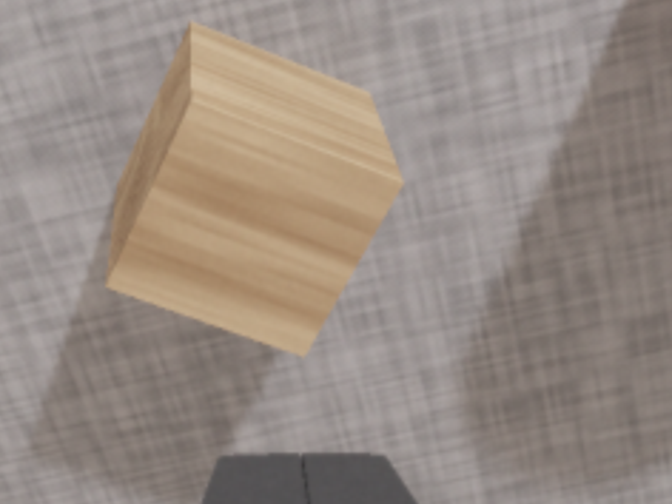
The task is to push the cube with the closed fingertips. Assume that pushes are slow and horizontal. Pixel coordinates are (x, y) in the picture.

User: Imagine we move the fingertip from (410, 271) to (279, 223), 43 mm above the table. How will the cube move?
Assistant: It slides along with almost no turn.
